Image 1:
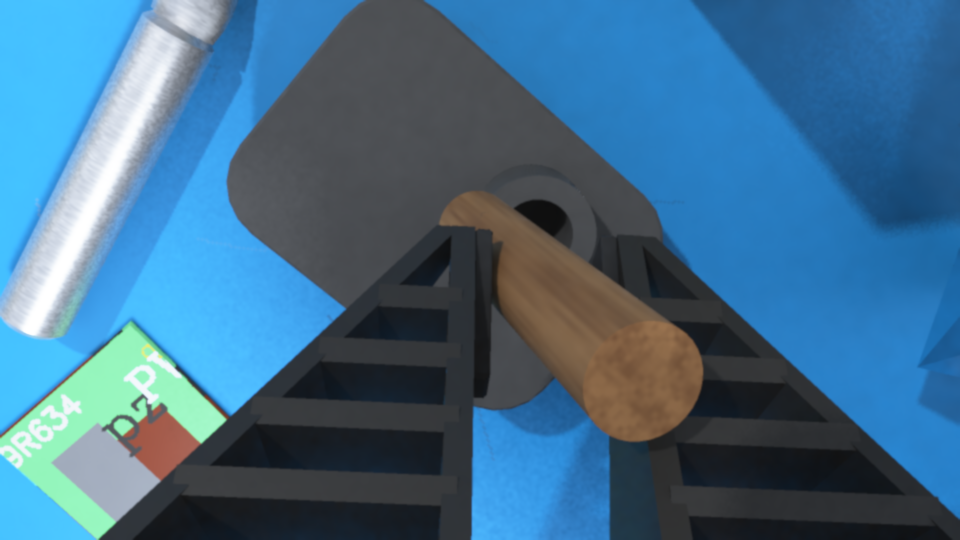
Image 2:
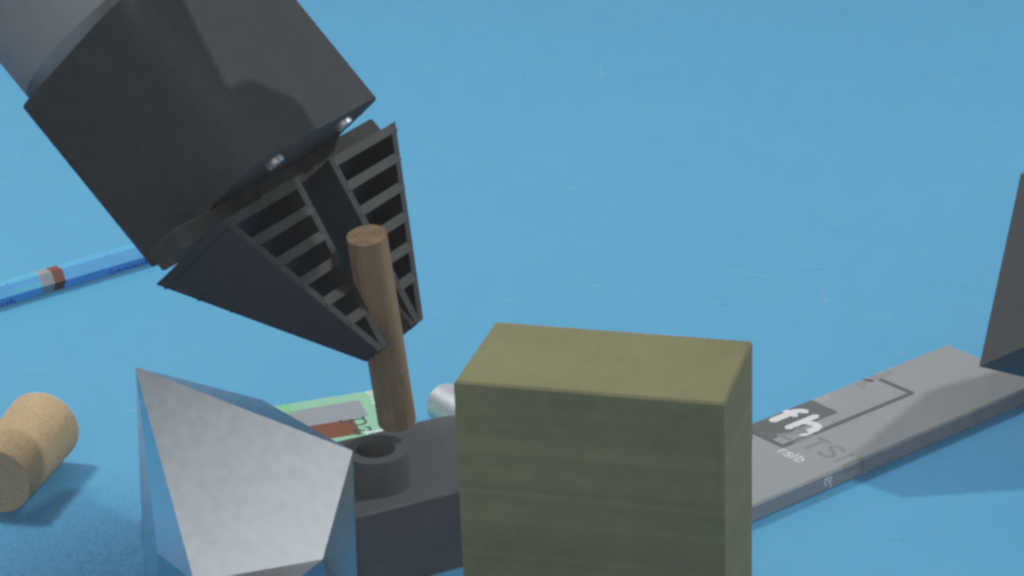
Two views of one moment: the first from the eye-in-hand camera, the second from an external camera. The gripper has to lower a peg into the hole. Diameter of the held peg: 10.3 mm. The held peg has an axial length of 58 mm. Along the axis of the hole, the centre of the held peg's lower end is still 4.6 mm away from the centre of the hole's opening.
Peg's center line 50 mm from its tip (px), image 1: [606, 348]
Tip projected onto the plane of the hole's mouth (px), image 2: [398, 436]
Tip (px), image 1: [475, 227]
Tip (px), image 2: [397, 420]
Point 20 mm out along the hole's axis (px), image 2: [371, 380]
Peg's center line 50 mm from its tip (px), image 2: [371, 262]
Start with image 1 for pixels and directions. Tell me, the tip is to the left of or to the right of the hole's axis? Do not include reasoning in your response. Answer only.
Left
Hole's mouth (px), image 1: [536, 235]
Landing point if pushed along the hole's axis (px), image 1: [474, 220]
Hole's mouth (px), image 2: [375, 449]
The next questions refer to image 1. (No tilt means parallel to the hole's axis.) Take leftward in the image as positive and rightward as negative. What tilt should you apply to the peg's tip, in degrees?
-11°
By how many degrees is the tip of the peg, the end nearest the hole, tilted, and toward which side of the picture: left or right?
11° to the left
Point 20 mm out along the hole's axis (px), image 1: [554, 272]
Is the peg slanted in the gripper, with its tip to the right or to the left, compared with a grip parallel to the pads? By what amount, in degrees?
Left, 12°
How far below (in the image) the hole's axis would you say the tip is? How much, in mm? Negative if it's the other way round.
-2.3
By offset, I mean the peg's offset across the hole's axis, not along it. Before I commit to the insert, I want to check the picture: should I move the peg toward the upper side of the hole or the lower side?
Move it toward the lower side in the picture.
